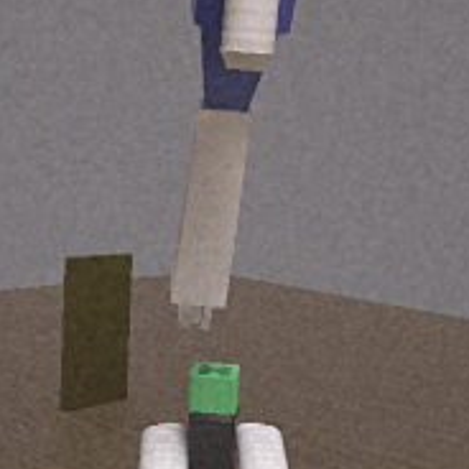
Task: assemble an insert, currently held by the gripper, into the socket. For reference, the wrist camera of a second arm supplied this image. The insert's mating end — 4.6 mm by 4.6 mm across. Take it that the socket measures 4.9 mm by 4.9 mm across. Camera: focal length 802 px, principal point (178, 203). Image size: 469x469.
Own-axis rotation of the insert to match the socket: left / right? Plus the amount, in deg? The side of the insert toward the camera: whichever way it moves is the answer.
Can't tell exactly from this view: somewhere between 35.0 degrees left and 5.0 degrees right. I'd look again from closer, or from another side.
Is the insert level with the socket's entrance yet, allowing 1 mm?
no
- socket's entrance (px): (215, 370)
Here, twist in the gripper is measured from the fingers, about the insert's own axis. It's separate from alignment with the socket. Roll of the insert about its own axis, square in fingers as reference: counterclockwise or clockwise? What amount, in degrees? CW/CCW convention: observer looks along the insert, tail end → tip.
Hard to tell from this view: probably between 29.0 degrees clockwise and 12.0 degrees counterclockwise. A closer look or another angle would help.
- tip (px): (193, 320)
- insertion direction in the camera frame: [-0.03, 0.99, 0.12]
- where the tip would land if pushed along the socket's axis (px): (191, 371)
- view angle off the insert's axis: 55.8 degrees
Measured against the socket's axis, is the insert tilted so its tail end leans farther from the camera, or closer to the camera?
closer
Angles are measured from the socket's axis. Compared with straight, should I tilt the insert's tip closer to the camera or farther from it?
Closer to the camera.
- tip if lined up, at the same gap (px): (217, 319)
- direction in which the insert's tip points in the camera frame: [-0.11, 0.89, 0.44]
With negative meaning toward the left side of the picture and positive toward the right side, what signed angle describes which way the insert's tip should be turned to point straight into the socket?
+5.7°
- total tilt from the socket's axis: 20.2 degrees
